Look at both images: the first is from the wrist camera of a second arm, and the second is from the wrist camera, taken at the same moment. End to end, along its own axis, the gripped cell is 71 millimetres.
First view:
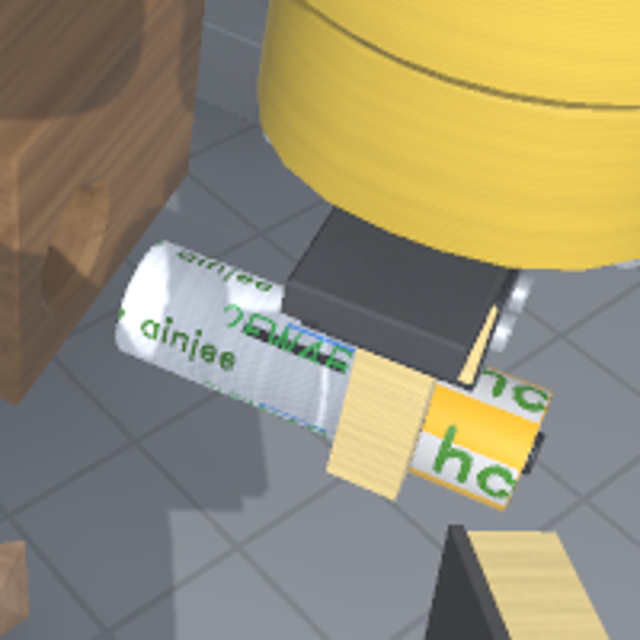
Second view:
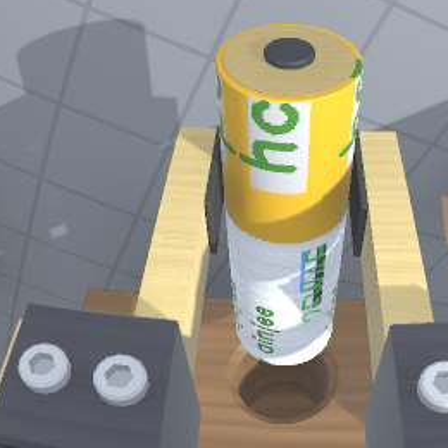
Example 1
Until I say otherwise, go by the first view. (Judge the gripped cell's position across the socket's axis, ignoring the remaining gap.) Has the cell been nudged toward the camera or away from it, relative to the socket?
Away from it

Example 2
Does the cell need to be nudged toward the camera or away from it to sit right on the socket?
Toward it

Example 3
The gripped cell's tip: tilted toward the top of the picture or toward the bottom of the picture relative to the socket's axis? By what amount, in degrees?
1° up

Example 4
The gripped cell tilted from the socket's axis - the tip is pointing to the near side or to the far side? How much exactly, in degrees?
0°
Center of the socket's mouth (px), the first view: [76, 245]
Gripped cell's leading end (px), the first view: [141, 295]
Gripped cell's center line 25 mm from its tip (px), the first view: [271, 347]
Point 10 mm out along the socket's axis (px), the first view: [126, 263]
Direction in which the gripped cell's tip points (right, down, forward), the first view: [-0.87, -0.36, 0.34]
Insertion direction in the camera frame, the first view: [-0.88, -0.34, 0.33]
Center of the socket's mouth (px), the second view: [282, 374]
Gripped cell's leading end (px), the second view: [283, 325]
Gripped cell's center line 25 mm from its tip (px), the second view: [285, 258]
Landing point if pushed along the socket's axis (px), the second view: [284, 354]
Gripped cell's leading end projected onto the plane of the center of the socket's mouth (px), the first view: [74, 269]

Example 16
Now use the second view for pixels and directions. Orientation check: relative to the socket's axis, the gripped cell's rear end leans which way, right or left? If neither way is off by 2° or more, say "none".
none

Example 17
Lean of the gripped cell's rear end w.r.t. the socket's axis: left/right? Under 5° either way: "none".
none

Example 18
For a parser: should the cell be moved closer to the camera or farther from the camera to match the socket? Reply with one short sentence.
It should be moved closer to the camera.
